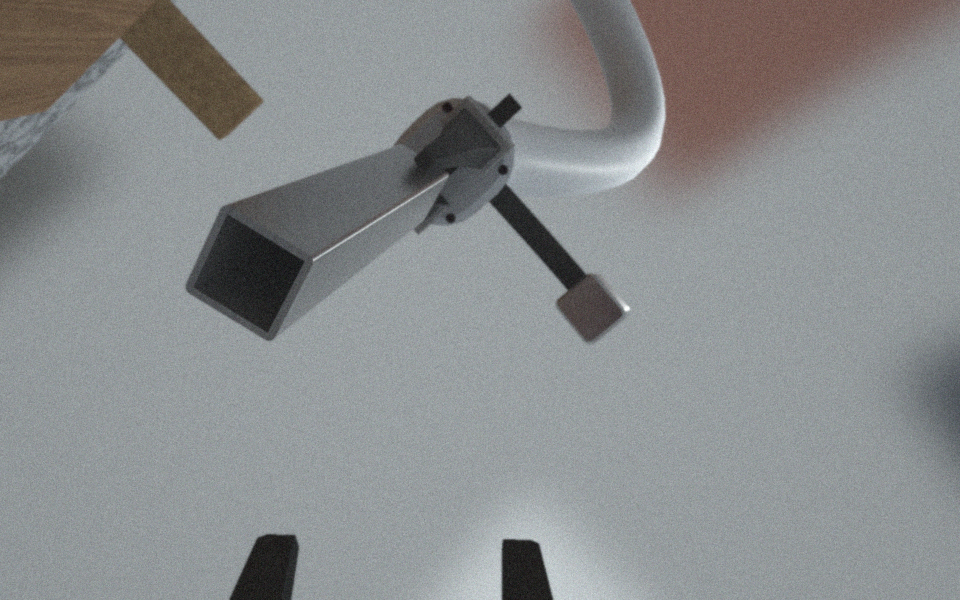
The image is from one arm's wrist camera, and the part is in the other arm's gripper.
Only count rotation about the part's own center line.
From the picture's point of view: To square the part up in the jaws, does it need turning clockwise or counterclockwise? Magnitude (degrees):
17 deg clockwise
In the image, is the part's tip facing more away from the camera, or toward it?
Toward
